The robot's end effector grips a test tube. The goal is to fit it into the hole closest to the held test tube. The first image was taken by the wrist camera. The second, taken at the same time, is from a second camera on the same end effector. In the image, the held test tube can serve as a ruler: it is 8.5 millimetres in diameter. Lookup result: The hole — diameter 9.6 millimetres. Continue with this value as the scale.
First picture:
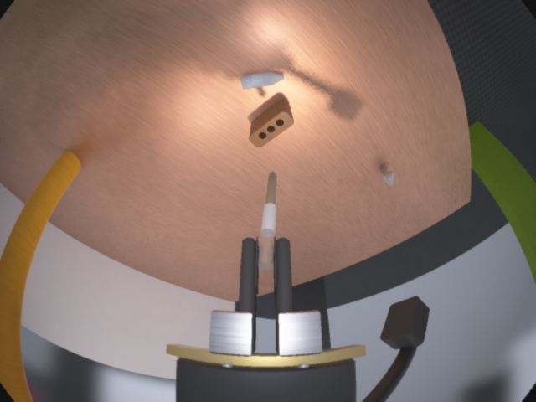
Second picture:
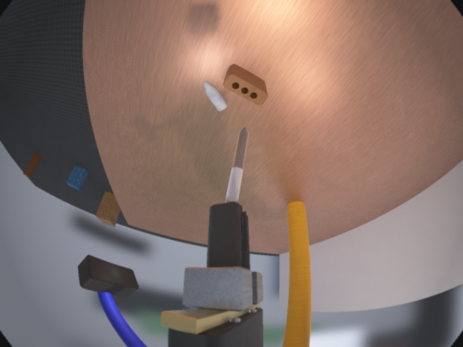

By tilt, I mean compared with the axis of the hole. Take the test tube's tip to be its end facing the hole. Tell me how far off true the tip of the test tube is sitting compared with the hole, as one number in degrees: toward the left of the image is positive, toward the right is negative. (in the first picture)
-4°
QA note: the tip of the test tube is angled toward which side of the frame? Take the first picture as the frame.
Right
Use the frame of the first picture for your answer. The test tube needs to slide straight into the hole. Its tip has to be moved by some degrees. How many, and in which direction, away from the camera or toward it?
8 degrees, toward the camera.
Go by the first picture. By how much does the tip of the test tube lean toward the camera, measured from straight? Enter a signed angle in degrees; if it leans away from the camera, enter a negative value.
-8°
